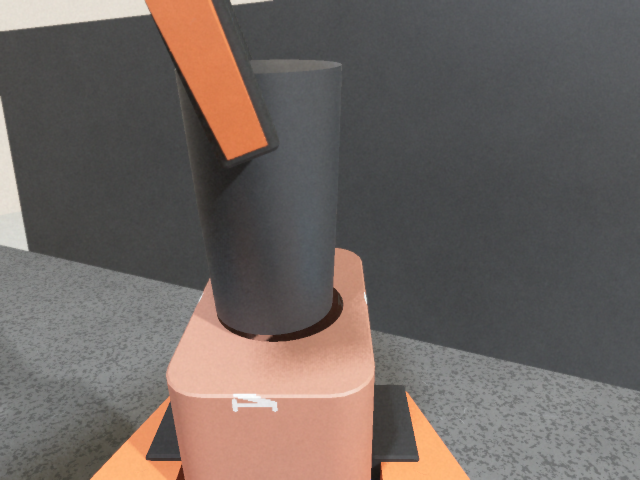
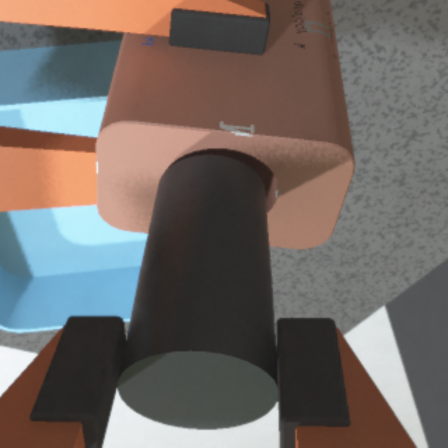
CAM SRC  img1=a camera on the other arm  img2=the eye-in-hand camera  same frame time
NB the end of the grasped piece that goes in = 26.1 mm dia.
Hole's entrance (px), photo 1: (280, 304)
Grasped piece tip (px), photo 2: (211, 193)

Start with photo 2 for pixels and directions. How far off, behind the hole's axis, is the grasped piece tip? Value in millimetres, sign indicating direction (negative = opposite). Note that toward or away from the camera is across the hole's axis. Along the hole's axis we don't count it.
-1.1
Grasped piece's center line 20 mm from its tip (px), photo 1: (268, 210)
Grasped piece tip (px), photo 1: (274, 301)
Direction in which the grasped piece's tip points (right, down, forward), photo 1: [0.02, 0.91, 0.41]
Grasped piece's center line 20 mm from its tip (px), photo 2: (206, 268)
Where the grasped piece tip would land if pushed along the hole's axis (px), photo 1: (275, 308)
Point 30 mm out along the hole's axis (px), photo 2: (212, 307)
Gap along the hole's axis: 1.9 mm
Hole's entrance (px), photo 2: (219, 190)
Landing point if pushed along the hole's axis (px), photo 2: (211, 187)

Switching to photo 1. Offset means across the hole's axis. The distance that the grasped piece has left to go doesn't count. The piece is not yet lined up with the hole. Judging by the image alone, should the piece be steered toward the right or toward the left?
Toward the right

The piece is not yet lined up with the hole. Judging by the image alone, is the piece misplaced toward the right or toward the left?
Toward the left
